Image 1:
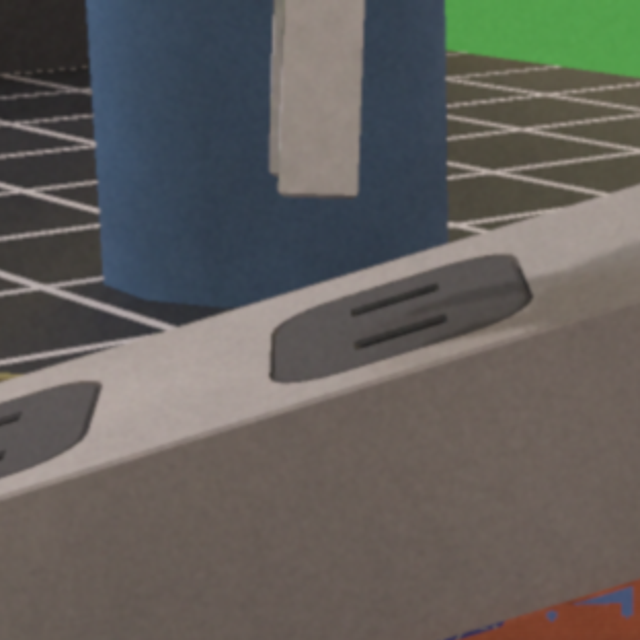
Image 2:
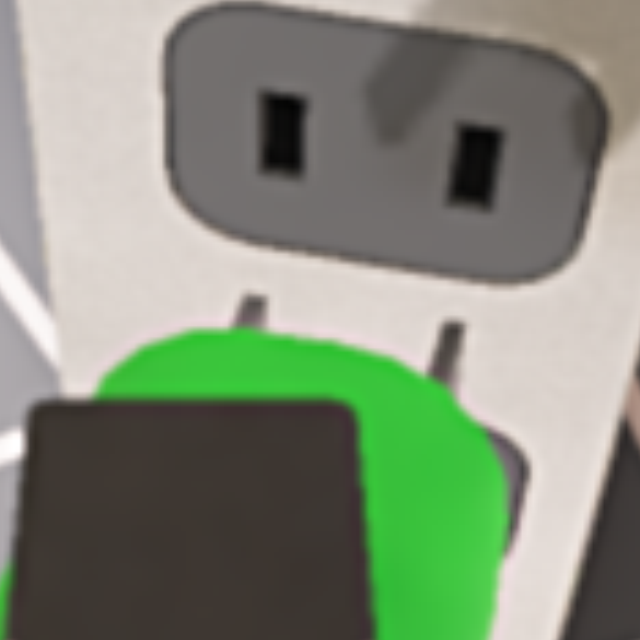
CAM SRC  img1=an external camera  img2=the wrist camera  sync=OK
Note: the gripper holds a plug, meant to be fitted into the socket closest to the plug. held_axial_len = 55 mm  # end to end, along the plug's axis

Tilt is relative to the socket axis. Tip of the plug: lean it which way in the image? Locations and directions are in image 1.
Right

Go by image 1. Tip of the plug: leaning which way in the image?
Left

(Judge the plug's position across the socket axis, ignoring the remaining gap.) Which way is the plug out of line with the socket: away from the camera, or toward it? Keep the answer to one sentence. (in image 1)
It is out of line toward the camera.

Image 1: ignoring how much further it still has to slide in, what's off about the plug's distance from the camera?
it's too close

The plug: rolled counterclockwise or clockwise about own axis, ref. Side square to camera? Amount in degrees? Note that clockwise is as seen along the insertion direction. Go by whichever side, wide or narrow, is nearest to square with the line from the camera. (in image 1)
4.4° counterclockwise

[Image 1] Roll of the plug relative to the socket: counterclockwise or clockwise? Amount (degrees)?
4.2° counterclockwise
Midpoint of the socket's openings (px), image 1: (397, 315)
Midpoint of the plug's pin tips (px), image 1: (311, 186)
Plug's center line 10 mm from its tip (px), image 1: (315, 64)
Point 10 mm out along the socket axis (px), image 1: (362, 203)
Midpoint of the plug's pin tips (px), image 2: (353, 346)
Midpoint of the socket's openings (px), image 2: (377, 152)
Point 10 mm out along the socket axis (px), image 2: (348, 274)
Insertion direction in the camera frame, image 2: [0.21, -0.89, 0.41]
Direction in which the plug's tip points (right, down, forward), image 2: [0.24, -0.69, 0.69]
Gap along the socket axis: 12.8 mm
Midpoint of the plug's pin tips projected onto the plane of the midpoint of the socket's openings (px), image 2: (389, 192)
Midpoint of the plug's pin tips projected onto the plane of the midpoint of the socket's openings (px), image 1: (358, 330)
